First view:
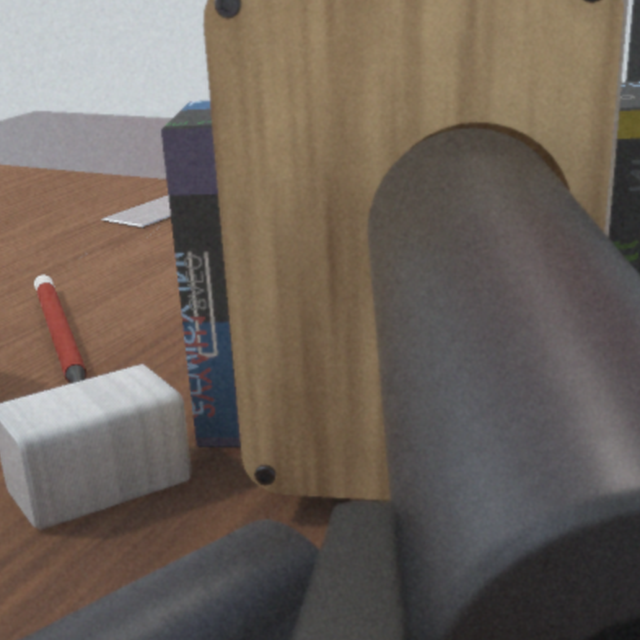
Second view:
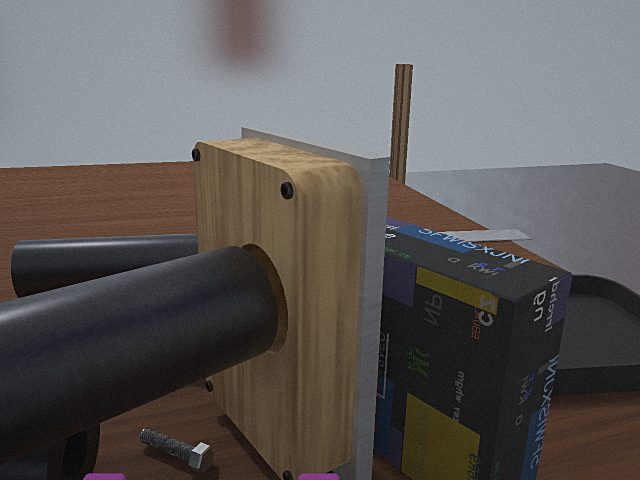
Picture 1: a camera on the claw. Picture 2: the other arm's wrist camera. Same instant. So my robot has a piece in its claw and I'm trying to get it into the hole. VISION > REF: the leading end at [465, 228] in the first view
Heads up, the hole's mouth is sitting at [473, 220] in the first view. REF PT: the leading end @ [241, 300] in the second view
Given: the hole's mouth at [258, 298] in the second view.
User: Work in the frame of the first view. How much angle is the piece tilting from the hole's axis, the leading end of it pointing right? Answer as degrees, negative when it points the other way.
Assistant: -9.0
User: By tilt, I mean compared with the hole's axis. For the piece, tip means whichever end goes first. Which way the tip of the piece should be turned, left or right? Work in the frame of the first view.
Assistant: It should be turned to the right.
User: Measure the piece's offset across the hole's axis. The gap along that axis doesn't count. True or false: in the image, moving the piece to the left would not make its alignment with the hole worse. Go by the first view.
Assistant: False
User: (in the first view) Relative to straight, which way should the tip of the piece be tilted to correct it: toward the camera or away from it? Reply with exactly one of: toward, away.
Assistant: toward
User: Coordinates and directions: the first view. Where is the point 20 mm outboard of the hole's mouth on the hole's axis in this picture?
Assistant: [468, 251]
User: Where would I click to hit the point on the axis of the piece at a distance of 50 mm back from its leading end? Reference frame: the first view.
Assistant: [501, 318]
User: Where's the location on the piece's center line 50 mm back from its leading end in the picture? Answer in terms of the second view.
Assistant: [95, 349]
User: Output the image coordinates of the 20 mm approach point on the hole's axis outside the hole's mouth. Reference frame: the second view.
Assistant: [204, 312]
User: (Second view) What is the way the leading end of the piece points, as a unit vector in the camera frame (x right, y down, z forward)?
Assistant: [0.72, -0.20, 0.66]
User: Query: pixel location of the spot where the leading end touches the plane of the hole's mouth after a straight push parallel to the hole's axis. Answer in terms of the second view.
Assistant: [257, 296]
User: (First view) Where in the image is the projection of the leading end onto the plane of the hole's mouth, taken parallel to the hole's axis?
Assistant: [466, 220]
